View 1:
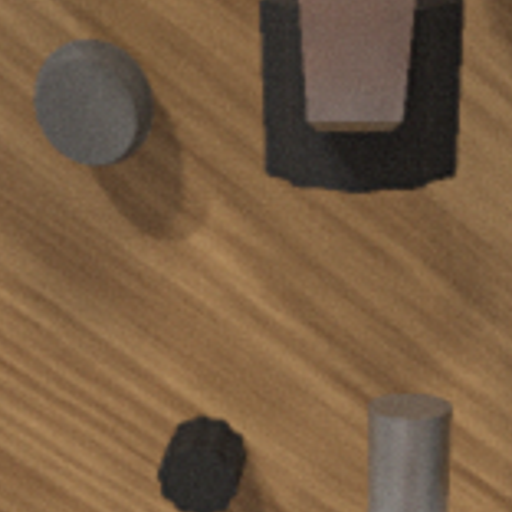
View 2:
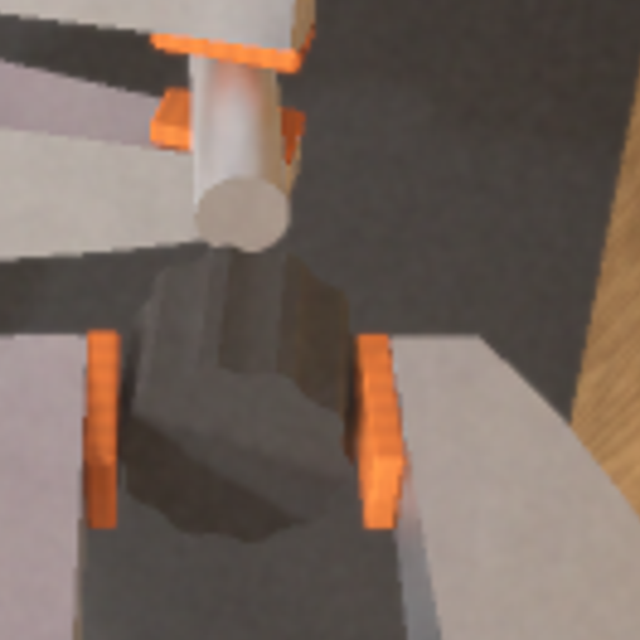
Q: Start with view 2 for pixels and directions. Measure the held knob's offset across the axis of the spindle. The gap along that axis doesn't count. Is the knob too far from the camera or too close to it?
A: Too close to the camera, by 5 mm.

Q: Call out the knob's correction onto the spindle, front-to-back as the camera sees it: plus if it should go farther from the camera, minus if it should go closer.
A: +5 mm

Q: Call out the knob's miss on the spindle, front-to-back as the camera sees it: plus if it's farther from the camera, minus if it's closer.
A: -5 mm

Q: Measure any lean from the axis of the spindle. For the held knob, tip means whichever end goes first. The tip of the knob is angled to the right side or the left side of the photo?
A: It is angled to the right side.

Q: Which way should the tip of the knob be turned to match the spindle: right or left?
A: Left

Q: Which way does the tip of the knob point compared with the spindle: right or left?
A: Right
